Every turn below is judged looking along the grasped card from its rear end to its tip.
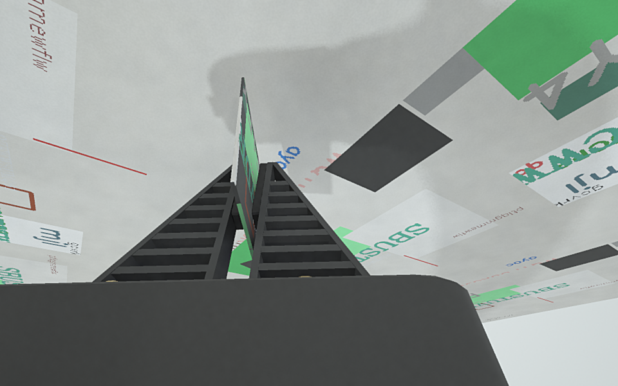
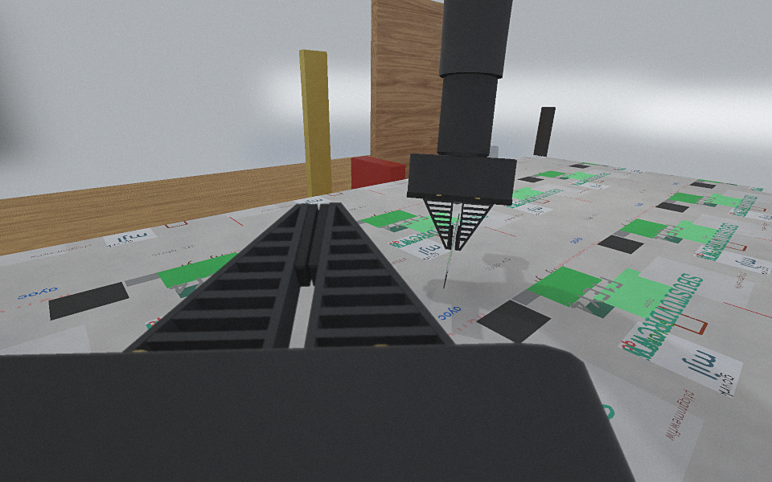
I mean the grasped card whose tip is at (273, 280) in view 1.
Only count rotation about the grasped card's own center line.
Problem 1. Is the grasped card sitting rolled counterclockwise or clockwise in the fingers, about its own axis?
Counterclockwise
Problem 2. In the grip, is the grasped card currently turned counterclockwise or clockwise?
Counterclockwise
